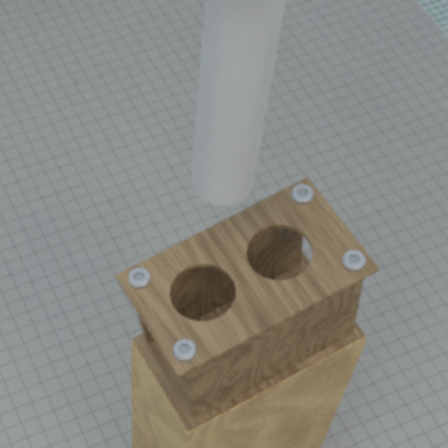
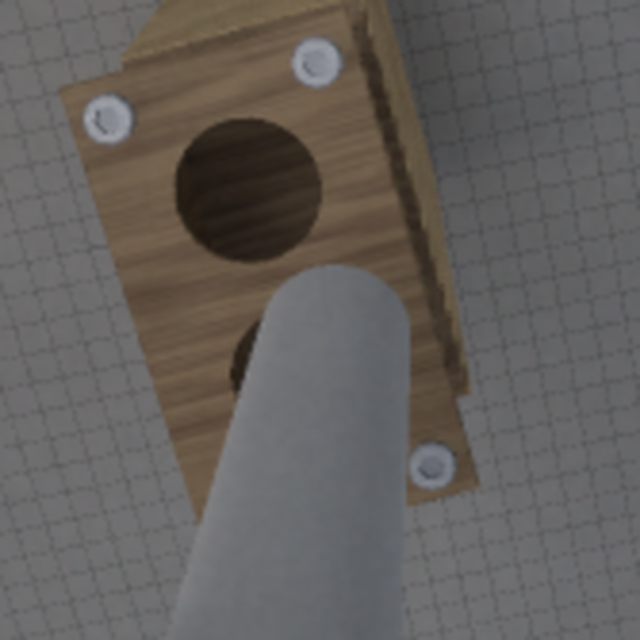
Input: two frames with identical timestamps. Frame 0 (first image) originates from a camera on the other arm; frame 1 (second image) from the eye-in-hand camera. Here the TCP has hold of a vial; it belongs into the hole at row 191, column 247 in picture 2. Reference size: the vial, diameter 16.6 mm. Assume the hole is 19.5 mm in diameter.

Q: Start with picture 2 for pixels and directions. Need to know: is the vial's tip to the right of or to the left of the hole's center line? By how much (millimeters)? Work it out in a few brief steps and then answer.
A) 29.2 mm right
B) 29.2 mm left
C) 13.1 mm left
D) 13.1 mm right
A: Leading end at (336, 332), hole at (247, 191)
Gap along the axis ≈ 31.7 mm
Pushed straight in, it lands at (348, 269)
Its miss has a component of 99.6 px right
Scale that way ≈ 7.59 px/mm
Offset = 99.6 / 7.59 = 13.1 mm
Answer: D

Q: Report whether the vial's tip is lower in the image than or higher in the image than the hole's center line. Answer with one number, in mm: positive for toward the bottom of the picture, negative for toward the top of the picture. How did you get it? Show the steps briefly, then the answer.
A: Leading end at (336, 332), hole at (247, 191)
Gap along the axis ≈ 31.7 mm
Pushed straight in, it lands at (348, 269)
Its miss has a component of 77.8 px toward the bottom of the picture
Scale that way ≈ 7.44 px/mm
Offset = 77.8 / 7.44 = 10.5 mm
Answer: 10.5

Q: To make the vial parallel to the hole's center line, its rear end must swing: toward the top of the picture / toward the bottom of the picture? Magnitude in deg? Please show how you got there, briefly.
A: Leading end at (336, 332)
50 mm back along its center line: (297, 570)
If it were straight, that would be at (303, 503)
The difference has a component of 68.8 px toward the bottom of the picture
At about 12.11 px/mm, that's 68.8 / 12.11 = 5.7 mm
Its rear end leans asin(5.7 / 50) = 7° that way, so its leading end points toward the top of the picture
Answer: 7° up

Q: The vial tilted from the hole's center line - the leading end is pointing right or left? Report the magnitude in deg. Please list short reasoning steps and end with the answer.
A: Leading end at (336, 332)
50 mm back along its center line: (297, 570)
If it were straight, that would be at (303, 503)
The difference has a component of 7.7 px left
At about 12.89 px/mm, that's 7.7 / 12.89 = 0.6 mm
Its rear end leans asin(0.6 / 50) = 1° that way, so its leading end points right
Answer: 1° right
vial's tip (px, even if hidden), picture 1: (222, 182)
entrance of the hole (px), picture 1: (202, 292)
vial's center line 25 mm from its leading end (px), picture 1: (230, 119)
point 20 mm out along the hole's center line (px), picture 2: (228, 220)
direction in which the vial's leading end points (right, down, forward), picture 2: [0.00, -0.30, 0.95]
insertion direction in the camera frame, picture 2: [-0.01, -0.19, 0.98]
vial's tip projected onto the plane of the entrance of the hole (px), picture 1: (225, 247)
